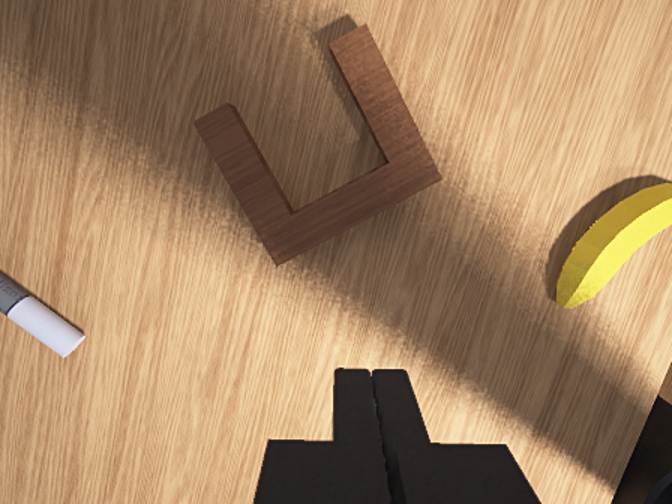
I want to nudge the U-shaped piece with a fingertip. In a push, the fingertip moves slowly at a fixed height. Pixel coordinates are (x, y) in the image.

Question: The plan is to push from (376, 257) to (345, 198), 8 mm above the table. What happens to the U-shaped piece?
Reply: It slides along with almost no turn.
